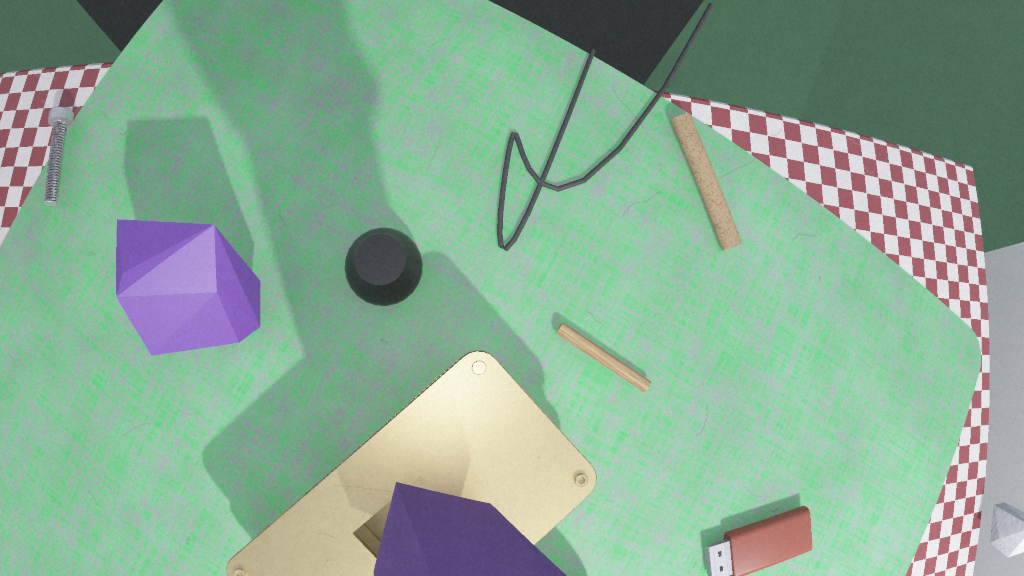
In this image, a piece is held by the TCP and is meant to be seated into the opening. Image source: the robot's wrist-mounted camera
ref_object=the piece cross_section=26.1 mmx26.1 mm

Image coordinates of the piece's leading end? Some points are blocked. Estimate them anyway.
(432,538)
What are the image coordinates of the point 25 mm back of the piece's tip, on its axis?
(447,570)
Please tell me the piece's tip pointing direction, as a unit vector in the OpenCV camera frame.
[-0.26, 0.12, 0.96]
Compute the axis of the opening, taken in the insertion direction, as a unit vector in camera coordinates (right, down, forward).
[-0.12, 0.15, 0.98]
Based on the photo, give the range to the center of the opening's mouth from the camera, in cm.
17.3 cm
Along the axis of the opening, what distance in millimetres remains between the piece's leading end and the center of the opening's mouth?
13 mm
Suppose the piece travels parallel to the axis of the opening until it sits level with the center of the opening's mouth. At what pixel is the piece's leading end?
(432,527)
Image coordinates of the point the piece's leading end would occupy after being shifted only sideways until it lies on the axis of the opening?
(416,550)
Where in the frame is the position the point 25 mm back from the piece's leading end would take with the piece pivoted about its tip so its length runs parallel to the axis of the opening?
(431,568)
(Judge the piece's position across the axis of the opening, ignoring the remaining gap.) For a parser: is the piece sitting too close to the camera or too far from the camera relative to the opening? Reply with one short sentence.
It is too close to the camera.
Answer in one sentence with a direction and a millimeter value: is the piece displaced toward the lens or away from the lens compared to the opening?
It is displaced 4 mm toward the lens.
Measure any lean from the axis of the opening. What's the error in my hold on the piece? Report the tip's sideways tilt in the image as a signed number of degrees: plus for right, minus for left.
-8°
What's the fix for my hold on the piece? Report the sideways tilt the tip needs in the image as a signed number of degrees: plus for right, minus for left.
8°
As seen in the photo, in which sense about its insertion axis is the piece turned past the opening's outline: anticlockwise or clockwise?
anticlockwise
